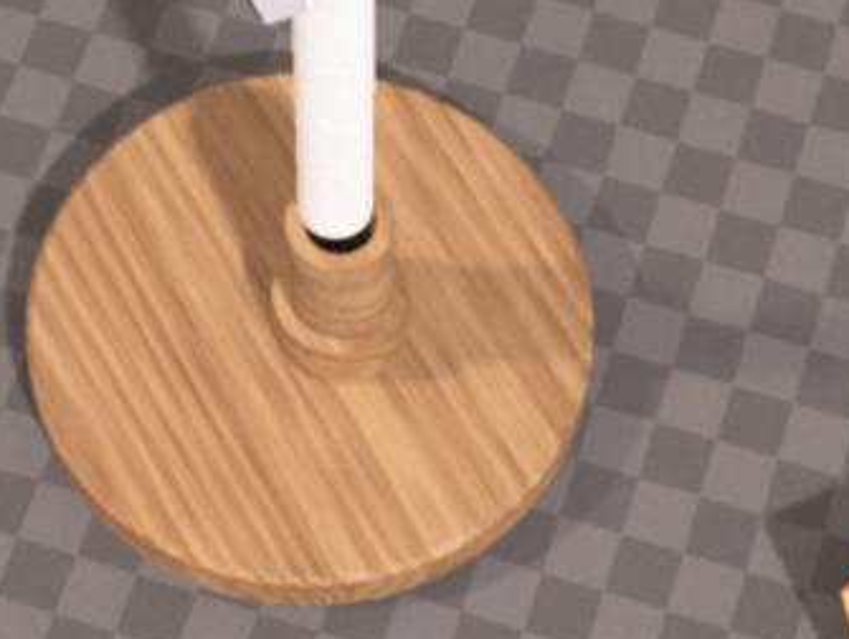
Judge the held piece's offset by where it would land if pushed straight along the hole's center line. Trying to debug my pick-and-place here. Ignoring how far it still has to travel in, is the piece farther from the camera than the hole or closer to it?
Closer

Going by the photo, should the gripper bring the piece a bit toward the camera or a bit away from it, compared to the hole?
A bit away from the camera, 2.7 mm.

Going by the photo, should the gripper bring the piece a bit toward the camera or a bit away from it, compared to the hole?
A bit away from the camera, 2.7 mm.
